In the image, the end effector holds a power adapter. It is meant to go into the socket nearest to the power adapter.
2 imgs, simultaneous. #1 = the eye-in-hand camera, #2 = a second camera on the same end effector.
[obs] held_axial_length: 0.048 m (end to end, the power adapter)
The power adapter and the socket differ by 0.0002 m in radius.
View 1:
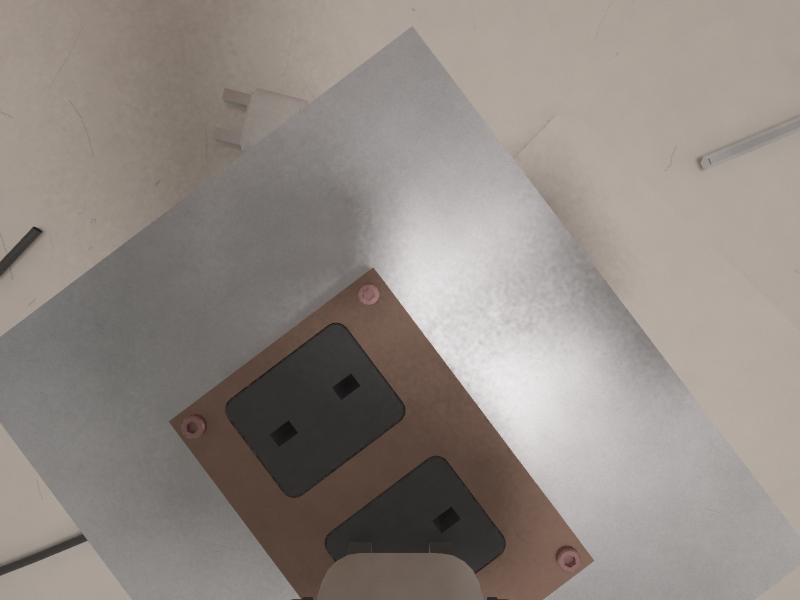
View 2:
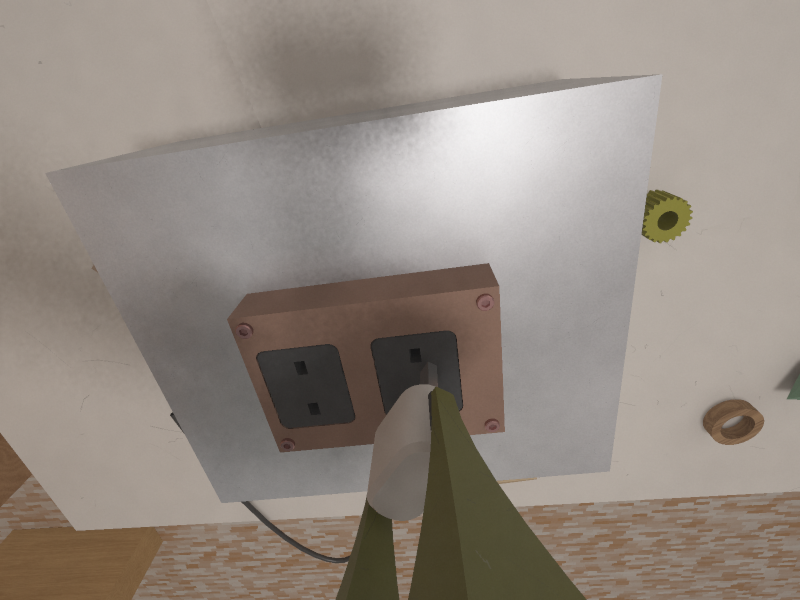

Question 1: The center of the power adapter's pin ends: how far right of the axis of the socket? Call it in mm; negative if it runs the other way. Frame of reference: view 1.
-4.1
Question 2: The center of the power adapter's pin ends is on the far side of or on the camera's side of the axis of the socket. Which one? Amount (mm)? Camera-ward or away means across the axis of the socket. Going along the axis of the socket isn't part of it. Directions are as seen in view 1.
0.4 mm to the far side
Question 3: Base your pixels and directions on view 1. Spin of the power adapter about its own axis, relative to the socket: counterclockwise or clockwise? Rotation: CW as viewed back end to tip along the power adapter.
Clockwise
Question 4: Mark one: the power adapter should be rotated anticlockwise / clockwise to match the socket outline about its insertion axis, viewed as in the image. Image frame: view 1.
anticlockwise
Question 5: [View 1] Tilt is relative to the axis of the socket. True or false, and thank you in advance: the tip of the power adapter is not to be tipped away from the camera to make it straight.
True
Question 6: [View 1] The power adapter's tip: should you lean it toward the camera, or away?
toward
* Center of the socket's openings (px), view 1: (415, 543)
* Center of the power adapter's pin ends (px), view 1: (400, 548)
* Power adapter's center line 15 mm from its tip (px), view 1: (400, 584)
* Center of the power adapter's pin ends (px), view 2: (414, 387)
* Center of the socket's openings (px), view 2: (418, 377)
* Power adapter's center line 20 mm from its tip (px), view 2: (413, 422)
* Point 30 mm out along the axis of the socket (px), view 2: (420, 432)
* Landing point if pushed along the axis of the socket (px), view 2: (414, 384)
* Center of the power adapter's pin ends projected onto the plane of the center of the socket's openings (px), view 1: (400, 545)
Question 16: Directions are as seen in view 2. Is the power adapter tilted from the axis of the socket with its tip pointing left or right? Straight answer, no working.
Right
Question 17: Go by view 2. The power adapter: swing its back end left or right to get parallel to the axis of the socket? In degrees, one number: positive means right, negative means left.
2
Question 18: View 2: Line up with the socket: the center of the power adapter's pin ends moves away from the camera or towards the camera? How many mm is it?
3.7 mm towards
